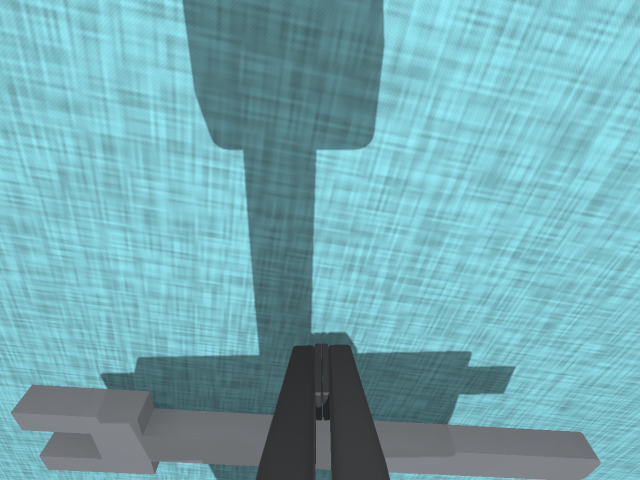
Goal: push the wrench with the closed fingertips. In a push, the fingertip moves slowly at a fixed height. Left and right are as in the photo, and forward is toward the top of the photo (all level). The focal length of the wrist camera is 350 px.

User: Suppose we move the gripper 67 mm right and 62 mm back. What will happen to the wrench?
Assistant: It slides, and turns clockwise by about 10° (seen from above).

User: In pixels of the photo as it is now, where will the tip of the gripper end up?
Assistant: (494, 461)

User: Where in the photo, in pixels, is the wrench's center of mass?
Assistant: (299, 442)
